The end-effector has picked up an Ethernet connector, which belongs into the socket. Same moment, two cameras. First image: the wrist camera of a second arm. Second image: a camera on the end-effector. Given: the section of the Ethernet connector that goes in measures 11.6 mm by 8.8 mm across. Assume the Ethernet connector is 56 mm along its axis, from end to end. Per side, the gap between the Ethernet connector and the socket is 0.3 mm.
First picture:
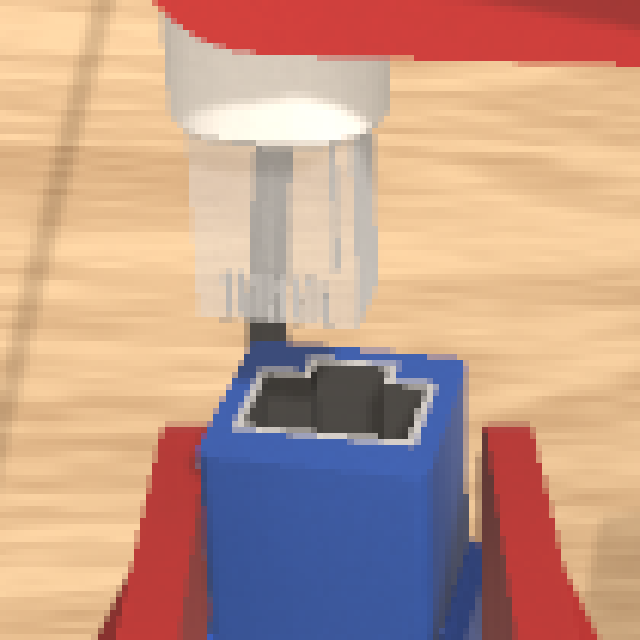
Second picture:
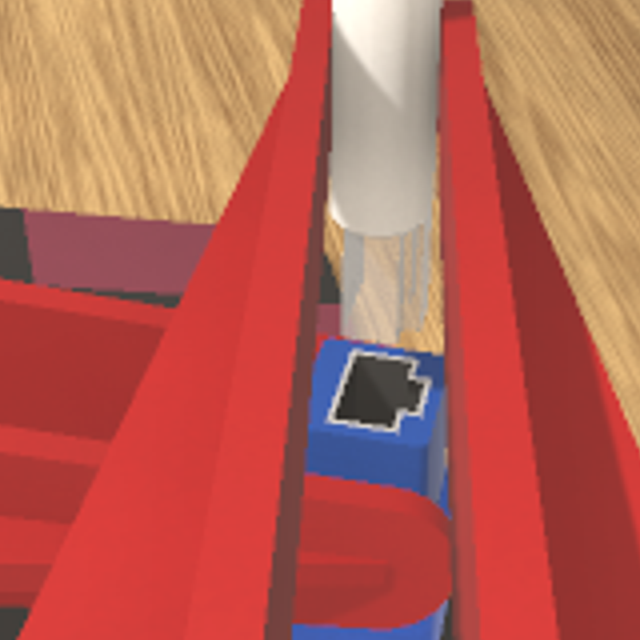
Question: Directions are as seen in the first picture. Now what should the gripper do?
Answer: Shift the Ethernet connector 3.0 mm right and 0.7 mm toward the camera. Then slide it straight in.
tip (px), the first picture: [289, 302]
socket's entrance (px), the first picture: [335, 406]
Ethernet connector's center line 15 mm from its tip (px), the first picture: [279, 113]
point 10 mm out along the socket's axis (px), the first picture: [330, 286]
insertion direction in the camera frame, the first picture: [0.03, 0.90, 0.43]
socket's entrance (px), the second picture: [373, 390]
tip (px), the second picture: [379, 313]
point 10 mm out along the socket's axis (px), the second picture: [375, 318]
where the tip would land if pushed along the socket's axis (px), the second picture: [377, 373]
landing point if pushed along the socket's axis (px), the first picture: [294, 403]

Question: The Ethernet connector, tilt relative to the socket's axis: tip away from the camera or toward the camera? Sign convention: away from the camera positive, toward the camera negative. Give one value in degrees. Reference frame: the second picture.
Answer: 0
